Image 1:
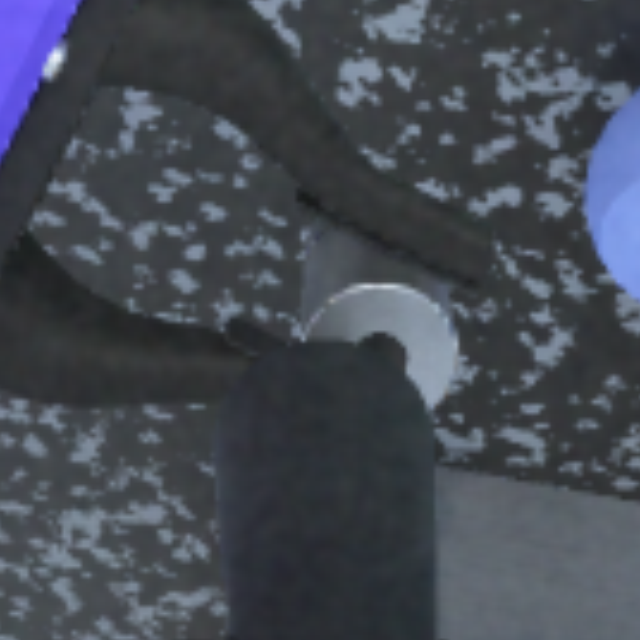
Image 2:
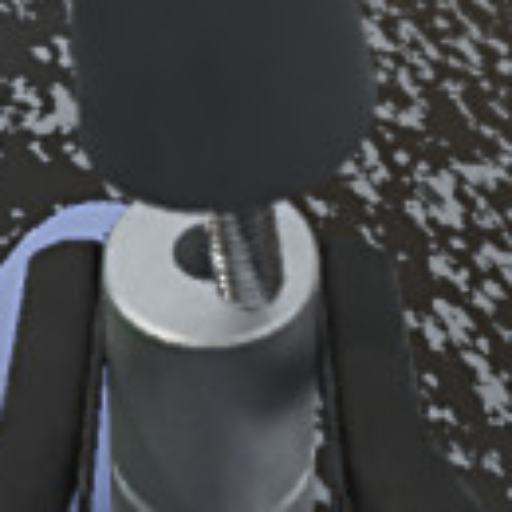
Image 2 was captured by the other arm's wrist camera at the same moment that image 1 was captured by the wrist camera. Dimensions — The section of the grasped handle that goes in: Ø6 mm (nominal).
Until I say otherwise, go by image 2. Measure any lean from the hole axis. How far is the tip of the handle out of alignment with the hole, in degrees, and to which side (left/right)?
6 degrees, right
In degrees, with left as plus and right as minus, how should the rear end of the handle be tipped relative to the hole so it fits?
-6°
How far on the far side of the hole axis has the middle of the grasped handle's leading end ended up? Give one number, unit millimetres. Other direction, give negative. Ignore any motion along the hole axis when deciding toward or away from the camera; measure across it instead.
-6.4
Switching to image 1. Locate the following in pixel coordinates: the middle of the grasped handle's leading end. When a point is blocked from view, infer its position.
[319, 371]
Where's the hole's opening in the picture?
[379, 358]
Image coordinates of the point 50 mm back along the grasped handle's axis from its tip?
[333, 632]
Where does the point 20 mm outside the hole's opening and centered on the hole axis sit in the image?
[386, 458]
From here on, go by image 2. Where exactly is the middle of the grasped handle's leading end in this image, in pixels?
[250, 283]
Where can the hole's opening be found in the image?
[210, 250]
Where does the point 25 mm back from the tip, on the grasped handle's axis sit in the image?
[216, 26]
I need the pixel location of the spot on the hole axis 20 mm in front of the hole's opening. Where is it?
[208, 55]
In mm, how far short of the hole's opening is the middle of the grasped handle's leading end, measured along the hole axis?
2.7 mm
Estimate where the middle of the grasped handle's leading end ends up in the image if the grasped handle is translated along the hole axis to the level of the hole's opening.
[250, 309]
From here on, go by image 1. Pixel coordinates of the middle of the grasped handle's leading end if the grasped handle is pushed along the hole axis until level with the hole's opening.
[319, 359]
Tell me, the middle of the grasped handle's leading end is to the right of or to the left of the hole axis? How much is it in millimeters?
Left, 7.3 mm
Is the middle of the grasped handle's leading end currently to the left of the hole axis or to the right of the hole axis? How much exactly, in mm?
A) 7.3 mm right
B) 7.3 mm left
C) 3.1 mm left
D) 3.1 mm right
B
